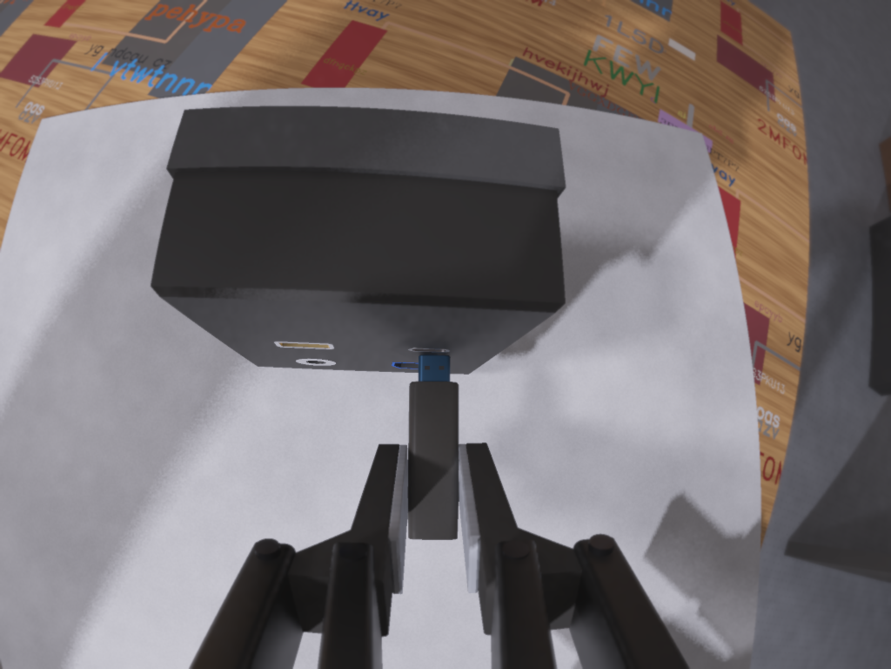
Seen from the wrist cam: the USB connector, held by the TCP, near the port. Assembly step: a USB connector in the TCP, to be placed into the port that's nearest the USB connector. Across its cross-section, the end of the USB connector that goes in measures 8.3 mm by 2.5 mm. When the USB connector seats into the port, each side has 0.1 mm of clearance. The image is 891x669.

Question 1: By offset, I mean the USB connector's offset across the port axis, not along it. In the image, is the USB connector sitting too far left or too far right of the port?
Right

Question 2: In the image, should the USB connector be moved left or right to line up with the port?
Left

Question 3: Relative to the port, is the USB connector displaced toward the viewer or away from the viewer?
Away from the viewer

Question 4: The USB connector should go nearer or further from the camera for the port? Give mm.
Nearer, 6.9 mm.
